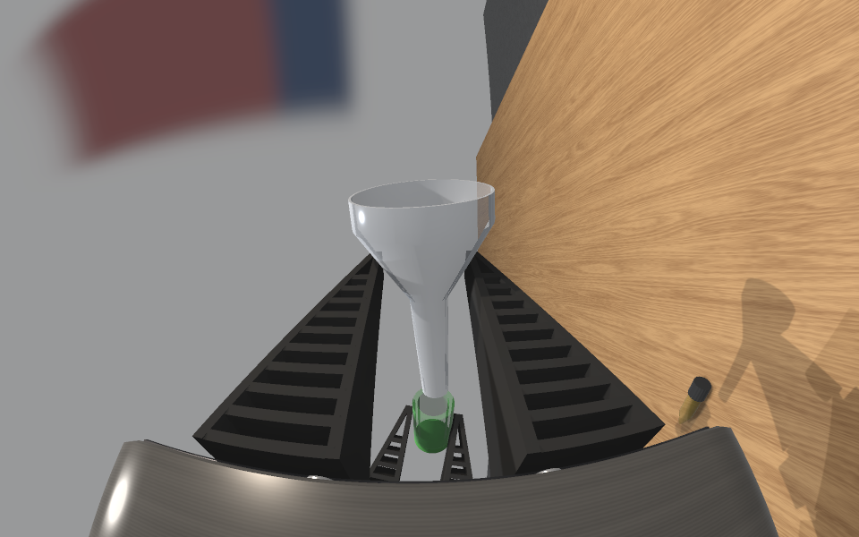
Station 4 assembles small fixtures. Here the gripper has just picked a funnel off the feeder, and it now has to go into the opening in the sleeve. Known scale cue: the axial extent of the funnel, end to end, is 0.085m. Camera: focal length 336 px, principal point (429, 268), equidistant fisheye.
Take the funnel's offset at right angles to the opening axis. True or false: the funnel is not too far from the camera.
True
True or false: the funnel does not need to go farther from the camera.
False
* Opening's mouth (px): (433, 402)
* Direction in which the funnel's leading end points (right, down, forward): [0.06, 0.91, 0.40]
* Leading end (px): (435, 389)
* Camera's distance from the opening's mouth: 17.0 cm
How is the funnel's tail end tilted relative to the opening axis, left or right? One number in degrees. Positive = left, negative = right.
4
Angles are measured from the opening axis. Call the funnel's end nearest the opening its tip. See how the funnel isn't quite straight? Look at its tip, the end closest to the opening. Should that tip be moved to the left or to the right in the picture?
Left
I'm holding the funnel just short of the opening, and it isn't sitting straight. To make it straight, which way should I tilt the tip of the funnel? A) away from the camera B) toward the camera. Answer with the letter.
A
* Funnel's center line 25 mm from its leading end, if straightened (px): (436, 351)
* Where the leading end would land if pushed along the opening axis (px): (434, 413)
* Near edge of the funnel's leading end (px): (435, 398)
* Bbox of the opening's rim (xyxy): [417, 390, 449, 416]
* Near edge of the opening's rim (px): (432, 416)
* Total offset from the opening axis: 6.2 mm
